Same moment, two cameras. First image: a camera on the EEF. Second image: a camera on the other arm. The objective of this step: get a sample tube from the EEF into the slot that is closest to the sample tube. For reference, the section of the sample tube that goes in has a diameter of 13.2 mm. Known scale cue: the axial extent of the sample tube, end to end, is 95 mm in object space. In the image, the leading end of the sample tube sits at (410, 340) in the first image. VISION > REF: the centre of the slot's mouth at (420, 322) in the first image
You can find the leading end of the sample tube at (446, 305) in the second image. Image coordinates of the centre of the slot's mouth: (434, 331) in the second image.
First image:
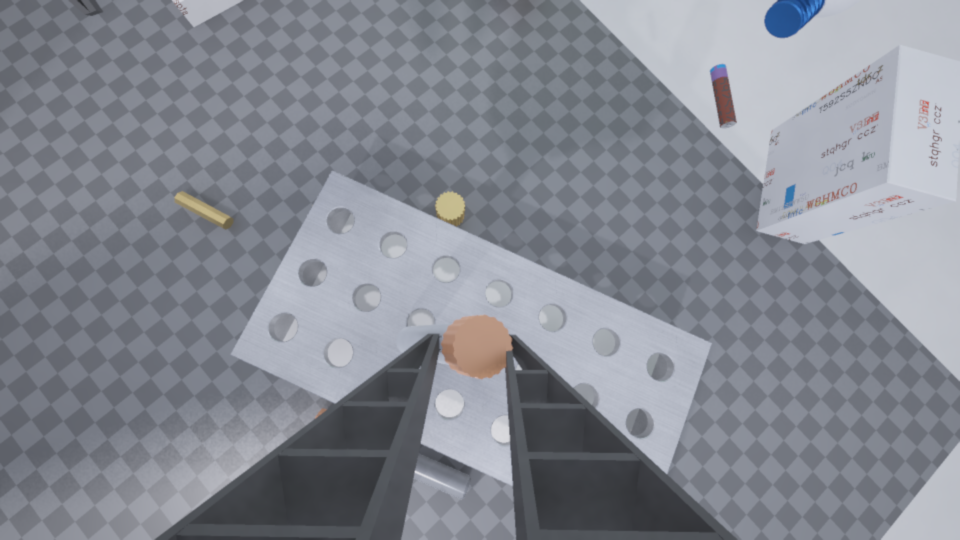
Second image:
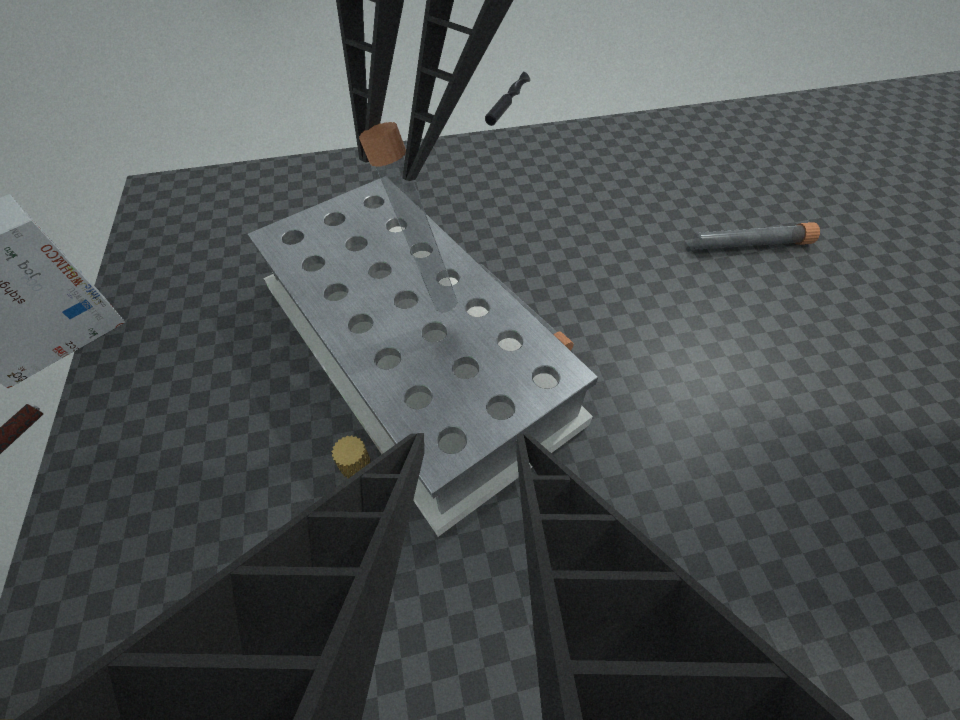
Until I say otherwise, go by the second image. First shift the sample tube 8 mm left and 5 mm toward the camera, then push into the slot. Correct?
No. Tilt the sample tube's rear end 13° right and 11° toward the camera, pivoting on its tip. Then make that move, and guide it straight in.
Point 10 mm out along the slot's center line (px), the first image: (418, 321)
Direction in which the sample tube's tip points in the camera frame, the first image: [-0.35, 0.14, 0.93]
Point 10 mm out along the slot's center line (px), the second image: (432, 320)
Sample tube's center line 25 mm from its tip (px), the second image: (431, 268)
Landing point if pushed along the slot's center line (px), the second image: (448, 322)
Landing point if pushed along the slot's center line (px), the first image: (413, 340)
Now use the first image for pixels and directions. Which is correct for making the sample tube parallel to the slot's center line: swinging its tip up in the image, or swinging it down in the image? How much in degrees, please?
1° down
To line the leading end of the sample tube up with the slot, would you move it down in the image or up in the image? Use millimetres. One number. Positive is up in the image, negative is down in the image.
+9
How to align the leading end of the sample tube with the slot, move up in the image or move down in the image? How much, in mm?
9 mm up
